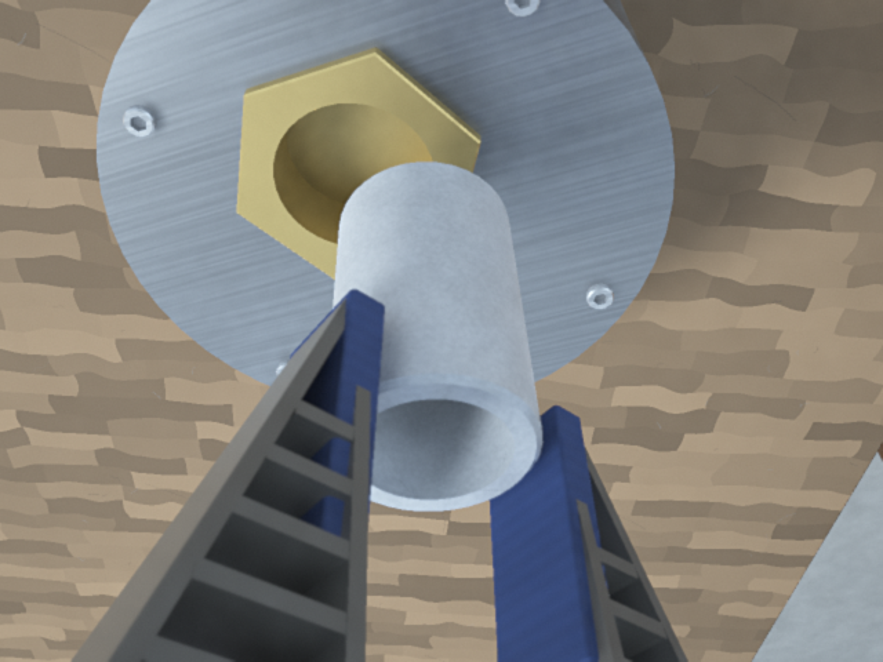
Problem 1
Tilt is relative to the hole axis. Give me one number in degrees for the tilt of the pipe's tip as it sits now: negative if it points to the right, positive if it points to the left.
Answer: +3.5°
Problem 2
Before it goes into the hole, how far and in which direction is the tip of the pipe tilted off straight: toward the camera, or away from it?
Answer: 4.3° toward the camera
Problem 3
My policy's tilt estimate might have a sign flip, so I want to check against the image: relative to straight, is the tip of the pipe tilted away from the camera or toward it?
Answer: The tip is tilted toward the camera.
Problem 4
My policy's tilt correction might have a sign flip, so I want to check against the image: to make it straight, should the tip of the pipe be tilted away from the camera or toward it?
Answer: The tip should be tilted away from the camera.
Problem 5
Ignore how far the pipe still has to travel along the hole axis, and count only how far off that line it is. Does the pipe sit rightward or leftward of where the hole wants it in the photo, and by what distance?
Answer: Rightward, 14 mm
